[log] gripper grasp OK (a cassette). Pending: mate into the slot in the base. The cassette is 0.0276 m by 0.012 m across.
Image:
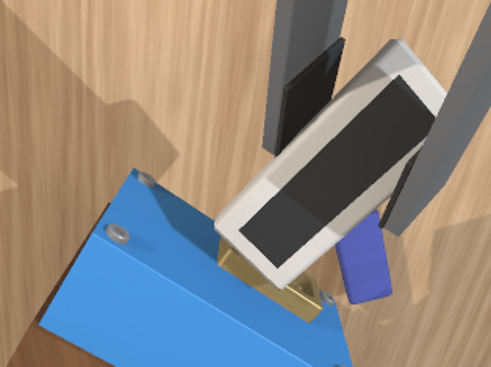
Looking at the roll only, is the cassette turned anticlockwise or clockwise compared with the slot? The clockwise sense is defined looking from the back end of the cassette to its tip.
clockwise
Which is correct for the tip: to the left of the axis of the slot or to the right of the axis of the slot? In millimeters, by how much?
9.1 mm left
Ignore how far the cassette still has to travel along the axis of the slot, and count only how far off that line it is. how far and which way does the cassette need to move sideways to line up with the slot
9.1 mm right
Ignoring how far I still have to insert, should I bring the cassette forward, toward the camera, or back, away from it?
I should bring it back.
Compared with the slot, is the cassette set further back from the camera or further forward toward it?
Further forward
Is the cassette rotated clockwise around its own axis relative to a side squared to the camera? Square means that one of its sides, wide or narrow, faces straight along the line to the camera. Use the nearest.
no
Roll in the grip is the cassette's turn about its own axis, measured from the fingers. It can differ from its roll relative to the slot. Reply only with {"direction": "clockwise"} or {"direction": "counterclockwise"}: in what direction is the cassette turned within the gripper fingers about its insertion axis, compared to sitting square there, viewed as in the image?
{"direction": "counterclockwise"}
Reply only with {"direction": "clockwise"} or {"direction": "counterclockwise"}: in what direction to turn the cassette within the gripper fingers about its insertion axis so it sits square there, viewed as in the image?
{"direction": "clockwise"}
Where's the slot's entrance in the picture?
(276,265)
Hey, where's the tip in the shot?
(247,253)
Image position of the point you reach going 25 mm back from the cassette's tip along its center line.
(312,193)
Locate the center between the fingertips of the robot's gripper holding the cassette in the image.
(351,167)
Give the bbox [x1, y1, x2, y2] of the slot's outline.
[238, 232, 315, 299]
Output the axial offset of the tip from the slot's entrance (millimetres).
2.1
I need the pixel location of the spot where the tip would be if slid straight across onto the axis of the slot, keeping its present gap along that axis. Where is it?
(280,260)
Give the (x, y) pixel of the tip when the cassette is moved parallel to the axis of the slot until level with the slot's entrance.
(243,259)
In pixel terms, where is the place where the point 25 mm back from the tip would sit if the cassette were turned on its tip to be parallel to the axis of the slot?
(301,184)
